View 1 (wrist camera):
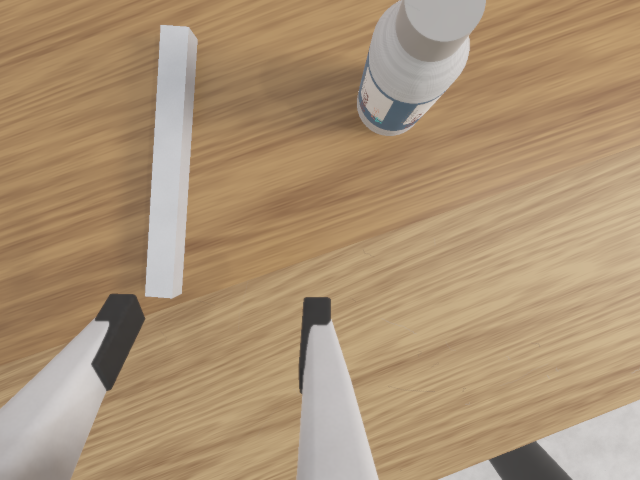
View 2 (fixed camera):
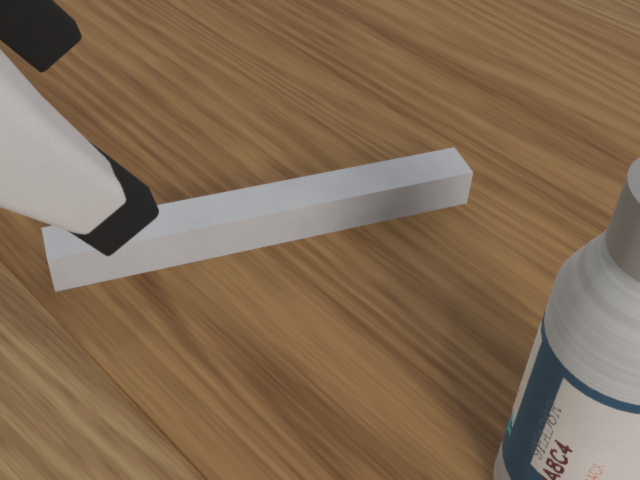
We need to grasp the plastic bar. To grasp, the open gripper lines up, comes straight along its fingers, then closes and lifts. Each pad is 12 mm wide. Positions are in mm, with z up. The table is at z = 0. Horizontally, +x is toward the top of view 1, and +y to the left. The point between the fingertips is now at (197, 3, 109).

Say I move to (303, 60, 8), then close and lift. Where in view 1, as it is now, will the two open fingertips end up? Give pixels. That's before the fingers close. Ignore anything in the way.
(123, 105) and (222, 106)

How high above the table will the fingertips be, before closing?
8 mm

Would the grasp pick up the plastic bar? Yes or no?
Yes

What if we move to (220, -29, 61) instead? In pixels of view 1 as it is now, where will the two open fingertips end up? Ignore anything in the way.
(247, 240) and (372, 242)

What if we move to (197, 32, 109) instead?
(69, 306) and (230, 309)
